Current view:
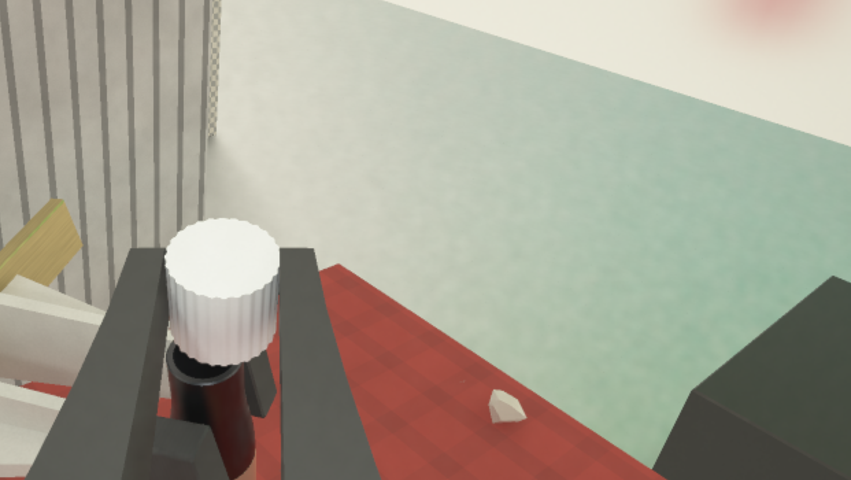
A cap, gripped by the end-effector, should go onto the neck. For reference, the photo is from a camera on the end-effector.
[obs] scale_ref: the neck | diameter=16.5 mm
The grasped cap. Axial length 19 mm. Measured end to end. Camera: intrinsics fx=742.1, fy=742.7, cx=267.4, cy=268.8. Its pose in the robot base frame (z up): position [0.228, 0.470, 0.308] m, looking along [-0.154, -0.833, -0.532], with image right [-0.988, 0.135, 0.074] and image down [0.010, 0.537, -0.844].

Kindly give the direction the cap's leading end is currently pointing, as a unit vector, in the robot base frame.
[-0.06, -0.21, -0.98]
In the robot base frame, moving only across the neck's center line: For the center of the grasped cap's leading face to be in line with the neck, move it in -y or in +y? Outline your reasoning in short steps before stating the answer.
Move right ≈ -4.2 mm, along [-1.00, 0.03, 0.09]
Move away from the camera ≈ 1.9 mm, along [-0.01, -0.98, 0.17]
y: -4.2 × 0.03 + 1.9 × -0.98 = -2.0 mm
So: -y
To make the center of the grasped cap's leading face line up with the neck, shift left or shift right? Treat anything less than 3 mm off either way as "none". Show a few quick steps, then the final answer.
Leading end at (223, 323), neck at (204, 353)
Gap along the axis ≈ 10.7 mm
Pushed straight on, it lands at (225, 358)
Its miss has a component of 20.3 px right
Scale that way ≈ 4.77 px/mm
Offset = 20.3 / 4.77 = 4.3 mm
So: Left
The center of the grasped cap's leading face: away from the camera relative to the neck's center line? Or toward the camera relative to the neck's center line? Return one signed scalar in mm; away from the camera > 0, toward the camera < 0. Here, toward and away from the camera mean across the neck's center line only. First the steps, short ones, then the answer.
Leading end at (223, 323), neck at (204, 353)
Gap along the axis ≈ 10.7 mm
Pushed straight on, it lands at (225, 358)
Its miss has a component of 6.7 px toward the camera
Scale that way ≈ 3.63 px/mm
Offset = 6.7 / 3.63 = 1.8 mm
So: -1.8
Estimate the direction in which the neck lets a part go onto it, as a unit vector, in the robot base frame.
[-0.10, -0.17, -0.98]
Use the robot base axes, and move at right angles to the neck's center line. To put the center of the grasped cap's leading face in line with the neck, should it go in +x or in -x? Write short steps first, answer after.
Move right ≈ -4.2 mm, along [-1.00, 0.03, 0.09]
Move away from the camera ≈ 1.9 mm, along [-0.01, -0.98, 0.17]
x: -4.2 × -1.0 + 1.9 × -0.01 = 4.2 mm
So: +x
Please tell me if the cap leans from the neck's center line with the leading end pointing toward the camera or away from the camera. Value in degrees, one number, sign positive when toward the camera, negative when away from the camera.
-2
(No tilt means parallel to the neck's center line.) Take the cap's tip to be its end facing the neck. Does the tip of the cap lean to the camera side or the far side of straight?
It leans to the far side, by 2°.
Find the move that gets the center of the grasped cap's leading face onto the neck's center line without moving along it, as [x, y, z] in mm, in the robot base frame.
[4.2, -2.0, -0.1]
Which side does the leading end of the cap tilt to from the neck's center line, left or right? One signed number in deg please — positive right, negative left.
-2
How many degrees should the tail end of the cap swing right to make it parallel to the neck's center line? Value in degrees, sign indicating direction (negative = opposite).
-2
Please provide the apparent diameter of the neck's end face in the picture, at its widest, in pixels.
78 px
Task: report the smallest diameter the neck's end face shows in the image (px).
59 px
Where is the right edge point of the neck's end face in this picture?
(243, 350)
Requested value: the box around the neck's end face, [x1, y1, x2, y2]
[165, 325, 243, 384]
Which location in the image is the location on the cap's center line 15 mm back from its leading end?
(223, 270)
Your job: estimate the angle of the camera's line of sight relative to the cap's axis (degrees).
41 degrees
